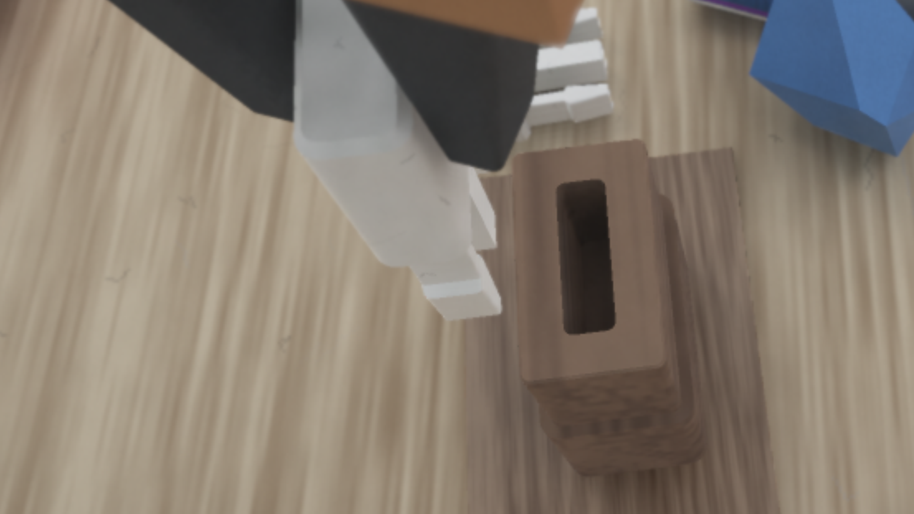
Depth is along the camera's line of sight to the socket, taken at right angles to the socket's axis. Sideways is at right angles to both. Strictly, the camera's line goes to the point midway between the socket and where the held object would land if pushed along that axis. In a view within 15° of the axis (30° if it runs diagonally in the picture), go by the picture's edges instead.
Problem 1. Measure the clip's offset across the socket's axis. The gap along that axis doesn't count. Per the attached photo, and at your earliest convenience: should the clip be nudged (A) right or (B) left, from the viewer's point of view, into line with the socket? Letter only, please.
A

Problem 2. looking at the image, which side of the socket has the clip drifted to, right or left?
left

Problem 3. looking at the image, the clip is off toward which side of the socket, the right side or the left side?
the left side

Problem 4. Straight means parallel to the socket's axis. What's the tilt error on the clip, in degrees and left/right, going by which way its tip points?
2.8° left

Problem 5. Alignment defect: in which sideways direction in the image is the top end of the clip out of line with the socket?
Right

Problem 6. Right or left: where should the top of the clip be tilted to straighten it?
left

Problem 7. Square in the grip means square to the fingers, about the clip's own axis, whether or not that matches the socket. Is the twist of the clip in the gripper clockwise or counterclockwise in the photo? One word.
counterclockwise

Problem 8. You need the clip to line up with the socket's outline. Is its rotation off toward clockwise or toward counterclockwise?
It's off toward counterclockwise.

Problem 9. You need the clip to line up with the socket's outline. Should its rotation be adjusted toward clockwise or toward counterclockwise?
It should be adjusted toward clockwise.

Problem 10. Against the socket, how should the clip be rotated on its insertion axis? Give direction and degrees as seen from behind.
Clockwise 1.5°

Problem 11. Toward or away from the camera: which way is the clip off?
Toward the camera
